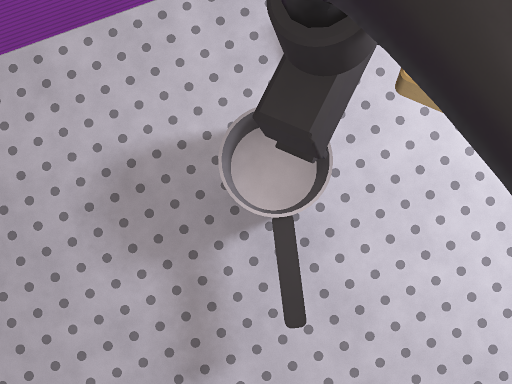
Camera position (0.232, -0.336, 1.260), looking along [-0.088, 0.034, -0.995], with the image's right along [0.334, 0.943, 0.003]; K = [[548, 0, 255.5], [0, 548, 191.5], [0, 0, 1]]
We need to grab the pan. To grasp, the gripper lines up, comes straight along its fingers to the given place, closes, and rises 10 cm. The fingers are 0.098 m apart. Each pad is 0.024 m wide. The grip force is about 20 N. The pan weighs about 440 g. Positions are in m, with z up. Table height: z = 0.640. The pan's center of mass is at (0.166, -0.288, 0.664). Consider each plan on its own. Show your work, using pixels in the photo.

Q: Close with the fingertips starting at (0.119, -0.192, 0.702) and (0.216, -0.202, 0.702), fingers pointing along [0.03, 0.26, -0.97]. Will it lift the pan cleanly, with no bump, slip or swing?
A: Open fingertips: (348, 94) and (372, 185)
Their height above the table: 0.062 m
Way in: clear.
Between the pads: nothing. They close 0.019 m to the side of it.
Answer: No.

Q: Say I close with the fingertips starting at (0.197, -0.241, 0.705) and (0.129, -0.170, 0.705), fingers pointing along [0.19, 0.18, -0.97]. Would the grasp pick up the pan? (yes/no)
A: Open fingertips: (330, 180) and (371, 96)
Their height above the table: 0.065 m
Way in: clear.
Between the pads: nothing. They close 0.003 m short of it.
Answer: no
